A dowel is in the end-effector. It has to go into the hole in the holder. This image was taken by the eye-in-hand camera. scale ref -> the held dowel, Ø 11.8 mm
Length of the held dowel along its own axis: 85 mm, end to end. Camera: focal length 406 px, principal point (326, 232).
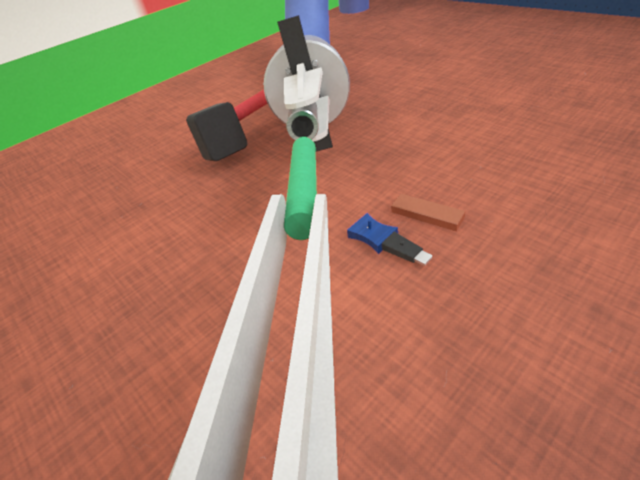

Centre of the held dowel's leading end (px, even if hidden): (304, 147)
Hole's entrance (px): (302, 126)
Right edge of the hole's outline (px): (313, 127)
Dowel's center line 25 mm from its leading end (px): (303, 164)
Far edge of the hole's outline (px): (302, 138)
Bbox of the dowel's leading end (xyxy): [293, 137, 314, 157]
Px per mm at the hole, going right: 1.7
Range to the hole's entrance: 24.3 cm
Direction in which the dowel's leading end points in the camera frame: [-0.03, -0.50, 0.87]
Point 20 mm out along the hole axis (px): (302, 136)
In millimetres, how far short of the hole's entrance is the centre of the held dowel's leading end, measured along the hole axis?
Unclear from nearly end-on: probably 22 to 48 mm. A look from the side would settle it.
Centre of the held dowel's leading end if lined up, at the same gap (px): (301, 140)
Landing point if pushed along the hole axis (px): (304, 133)
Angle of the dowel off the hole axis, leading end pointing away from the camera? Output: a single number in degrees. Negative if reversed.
-0.6
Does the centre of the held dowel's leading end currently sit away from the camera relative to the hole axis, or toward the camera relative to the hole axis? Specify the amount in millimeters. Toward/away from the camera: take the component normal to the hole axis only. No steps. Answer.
3.6 mm away
